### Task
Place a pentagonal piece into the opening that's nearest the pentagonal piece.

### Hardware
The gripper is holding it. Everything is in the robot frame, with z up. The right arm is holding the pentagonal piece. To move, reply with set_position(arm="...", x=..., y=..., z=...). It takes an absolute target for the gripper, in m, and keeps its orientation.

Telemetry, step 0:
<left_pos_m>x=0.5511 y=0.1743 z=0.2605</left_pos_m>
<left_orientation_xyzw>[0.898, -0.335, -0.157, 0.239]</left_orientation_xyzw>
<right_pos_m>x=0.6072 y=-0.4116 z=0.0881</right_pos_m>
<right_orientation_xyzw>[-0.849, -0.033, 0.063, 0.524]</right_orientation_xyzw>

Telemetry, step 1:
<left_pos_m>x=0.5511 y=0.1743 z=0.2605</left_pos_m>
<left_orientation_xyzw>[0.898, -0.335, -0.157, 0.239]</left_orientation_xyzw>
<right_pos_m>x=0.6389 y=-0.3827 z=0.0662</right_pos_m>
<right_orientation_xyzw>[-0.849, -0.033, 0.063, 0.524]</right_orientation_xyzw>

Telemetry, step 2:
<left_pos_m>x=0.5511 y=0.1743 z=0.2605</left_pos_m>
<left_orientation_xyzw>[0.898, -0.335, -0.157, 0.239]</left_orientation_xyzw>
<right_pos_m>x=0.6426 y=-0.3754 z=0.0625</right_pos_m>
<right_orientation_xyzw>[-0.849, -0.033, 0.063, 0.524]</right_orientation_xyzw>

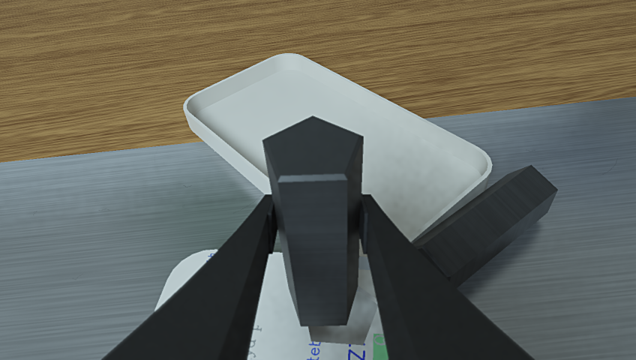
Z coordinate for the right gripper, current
0.0625

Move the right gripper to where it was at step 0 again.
set_position(arm="right", x=0.6072, y=-0.4116, z=0.0881)

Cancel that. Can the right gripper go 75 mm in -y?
set_position(arm="right", x=0.6426, y=-0.4504, z=0.0625)
